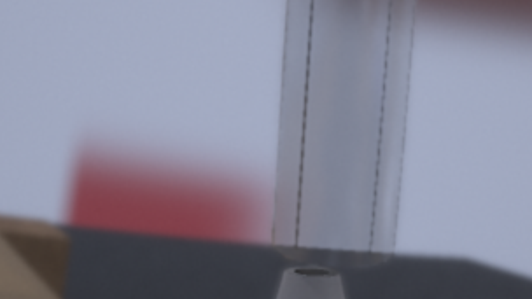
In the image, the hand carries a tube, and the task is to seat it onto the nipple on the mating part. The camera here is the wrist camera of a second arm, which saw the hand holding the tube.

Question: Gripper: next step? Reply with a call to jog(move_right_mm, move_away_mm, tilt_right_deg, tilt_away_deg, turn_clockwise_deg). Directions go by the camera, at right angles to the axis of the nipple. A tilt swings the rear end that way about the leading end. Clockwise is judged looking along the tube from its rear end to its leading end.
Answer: jog(-2.1, -0.5, -2, 9, 0)
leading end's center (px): (333, 248)
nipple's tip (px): (311, 271)
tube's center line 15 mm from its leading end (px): (343, 108)
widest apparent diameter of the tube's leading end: 124 px
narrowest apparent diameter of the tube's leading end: 40 px
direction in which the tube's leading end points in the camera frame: [-0.06, 0.99, 0.13]
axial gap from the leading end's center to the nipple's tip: 2.6 mm
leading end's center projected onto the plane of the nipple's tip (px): (332, 271)
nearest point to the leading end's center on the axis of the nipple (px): (312, 248)
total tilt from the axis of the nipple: 10°
